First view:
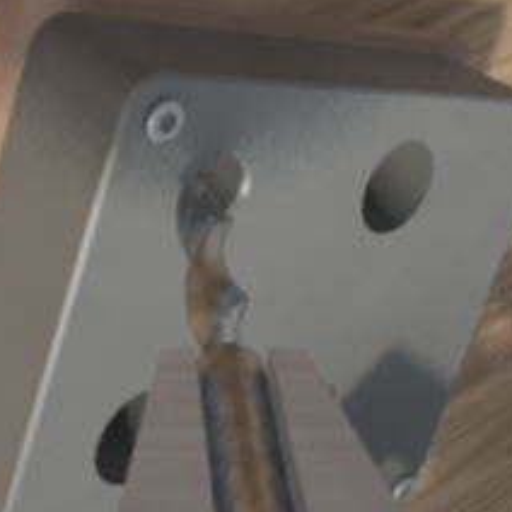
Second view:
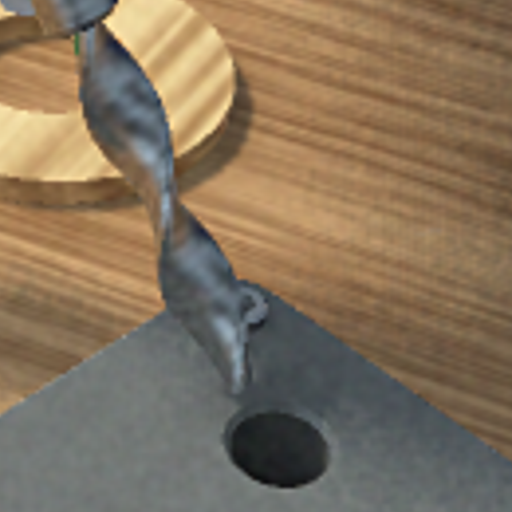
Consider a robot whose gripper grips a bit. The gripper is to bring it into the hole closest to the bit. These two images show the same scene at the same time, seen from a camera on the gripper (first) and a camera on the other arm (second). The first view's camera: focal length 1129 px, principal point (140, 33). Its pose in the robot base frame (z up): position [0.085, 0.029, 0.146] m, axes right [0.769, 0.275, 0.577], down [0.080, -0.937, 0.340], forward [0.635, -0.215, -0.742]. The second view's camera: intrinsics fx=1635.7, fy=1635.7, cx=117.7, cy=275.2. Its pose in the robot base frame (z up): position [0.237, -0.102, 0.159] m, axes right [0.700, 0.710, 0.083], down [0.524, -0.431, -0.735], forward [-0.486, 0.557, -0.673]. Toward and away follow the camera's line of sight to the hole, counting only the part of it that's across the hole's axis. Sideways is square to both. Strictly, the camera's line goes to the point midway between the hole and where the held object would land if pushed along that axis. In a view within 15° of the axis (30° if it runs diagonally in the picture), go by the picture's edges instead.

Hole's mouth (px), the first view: (220, 189)
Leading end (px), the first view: (201, 197)
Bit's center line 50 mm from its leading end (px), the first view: (246, 488)
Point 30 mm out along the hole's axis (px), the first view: (397, 314)
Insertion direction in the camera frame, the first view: [-0.58, -0.34, 0.74]
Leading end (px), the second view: (237, 376)
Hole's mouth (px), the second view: (281, 443)
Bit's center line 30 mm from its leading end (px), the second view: (105, 71)
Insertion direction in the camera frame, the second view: [-0.08, 0.73, 0.67]
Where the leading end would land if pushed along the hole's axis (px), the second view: (232, 401)
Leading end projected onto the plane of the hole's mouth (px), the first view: (184, 185)
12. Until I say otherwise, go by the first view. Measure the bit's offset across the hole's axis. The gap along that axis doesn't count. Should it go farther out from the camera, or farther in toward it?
Farther out from the camera, 5.9 mm.
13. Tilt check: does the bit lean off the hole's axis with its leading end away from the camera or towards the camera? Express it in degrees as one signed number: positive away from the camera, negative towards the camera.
30
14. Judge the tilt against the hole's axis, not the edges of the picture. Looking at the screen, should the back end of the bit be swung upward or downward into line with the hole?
upward
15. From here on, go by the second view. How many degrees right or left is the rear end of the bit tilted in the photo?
31° left.
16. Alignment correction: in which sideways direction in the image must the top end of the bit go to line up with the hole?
Right
